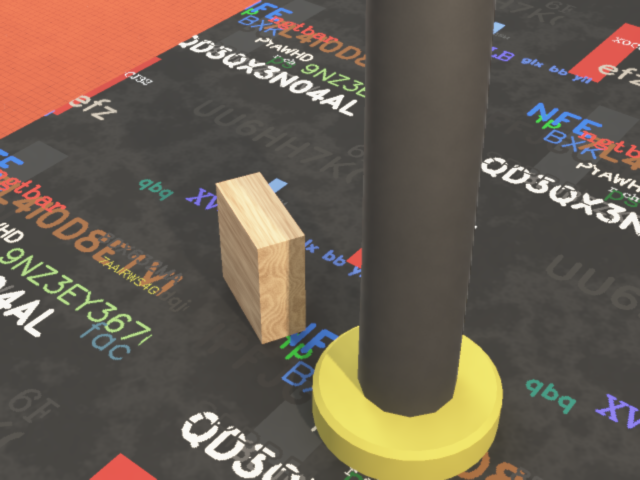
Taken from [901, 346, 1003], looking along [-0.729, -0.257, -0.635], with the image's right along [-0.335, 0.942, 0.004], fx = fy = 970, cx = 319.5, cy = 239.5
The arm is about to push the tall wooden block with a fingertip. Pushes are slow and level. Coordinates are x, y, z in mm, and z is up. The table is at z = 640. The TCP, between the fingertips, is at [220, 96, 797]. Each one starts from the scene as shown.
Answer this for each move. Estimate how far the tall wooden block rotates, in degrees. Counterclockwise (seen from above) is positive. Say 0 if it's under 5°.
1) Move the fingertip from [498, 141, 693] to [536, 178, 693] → 0
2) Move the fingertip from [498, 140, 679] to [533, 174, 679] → 0
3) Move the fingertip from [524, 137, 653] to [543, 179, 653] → 0
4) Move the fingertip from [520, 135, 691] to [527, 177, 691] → -18
